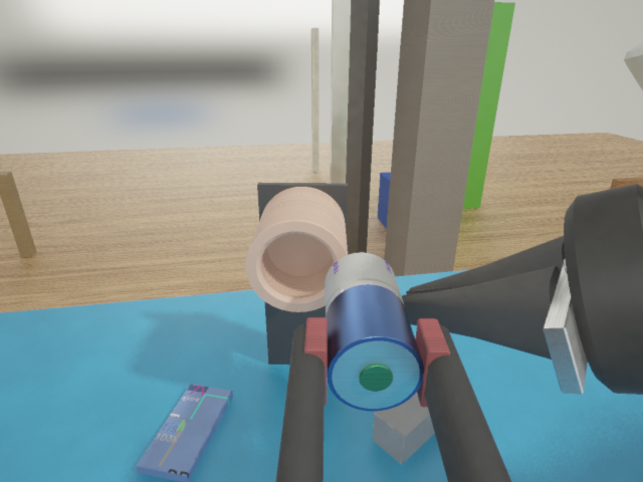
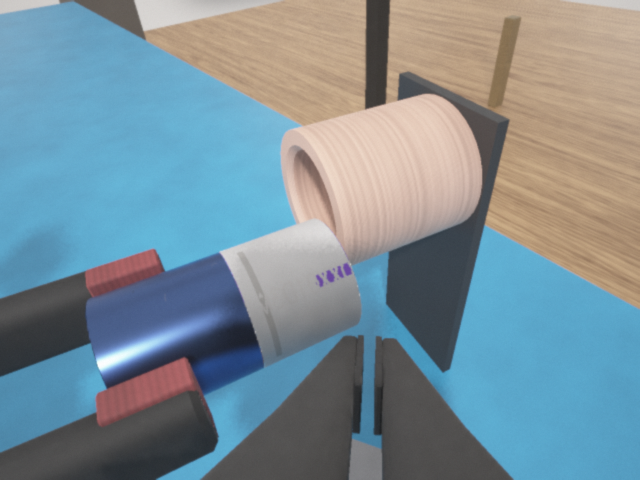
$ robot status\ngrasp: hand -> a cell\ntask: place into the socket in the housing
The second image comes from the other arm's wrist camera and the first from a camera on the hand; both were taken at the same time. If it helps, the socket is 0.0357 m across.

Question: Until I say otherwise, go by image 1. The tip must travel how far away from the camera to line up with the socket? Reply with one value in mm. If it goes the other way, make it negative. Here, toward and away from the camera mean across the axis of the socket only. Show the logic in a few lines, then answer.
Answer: Image 1: tip at [359, 283], socket at [297, 269]
Image 2: tip at [332, 272], socket at [309, 203]
Let g be the gap along the axis, d the offset away from image 1's camera, and s the offset to the right in image 1
s ≈ 29.8 mm
In image 1 it looks 2.8 mm out along the axis: 0.49 g + 0.86 d - 0.13 s = 2.8
In image 2 it looks -0.2 mm out along the axis: 0.95 g + 0.18 d - 0.25 s = -0.2
Solving: g = 6.9 mm, d = 3.8 mm
Answer: -3.8
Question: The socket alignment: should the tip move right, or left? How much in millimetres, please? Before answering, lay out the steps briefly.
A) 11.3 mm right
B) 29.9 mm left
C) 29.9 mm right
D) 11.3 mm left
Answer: Tip at [359, 283], socket at [297, 269]
Gap along the axis ≈ 6.8 mm
Pushed straight in, it lands at [358, 276]
Its miss has a component of 61.9 px right
Scale that way ≈ 2.07 px/mm
Offset = 61.9 / 2.07 = 29.9 mm
Answer: B
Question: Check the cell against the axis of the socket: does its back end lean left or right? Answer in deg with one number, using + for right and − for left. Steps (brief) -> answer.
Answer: Tip at [359, 283]
50 mm back along its center line: [372, 354]
If it were straight, that would be at [369, 354]
The difference has a component of 3.0 px right
At about 2.77 px/mm, that's 3.0 / 2.77 = 1.1 mm
Its back end leans asin(1.1 / 50) = 1° that way, so its tip points left
Answer: 1
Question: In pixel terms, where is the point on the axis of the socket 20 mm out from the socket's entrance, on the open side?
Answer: [294, 291]
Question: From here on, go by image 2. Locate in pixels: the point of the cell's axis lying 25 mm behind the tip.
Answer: [251, 305]
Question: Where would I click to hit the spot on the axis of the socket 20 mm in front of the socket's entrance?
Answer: [253, 221]
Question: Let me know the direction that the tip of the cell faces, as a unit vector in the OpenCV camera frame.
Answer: [0.89, -0.34, 0.32]
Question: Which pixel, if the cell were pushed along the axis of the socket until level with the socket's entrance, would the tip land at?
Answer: [353, 264]
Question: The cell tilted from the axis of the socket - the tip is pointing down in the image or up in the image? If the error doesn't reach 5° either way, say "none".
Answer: none
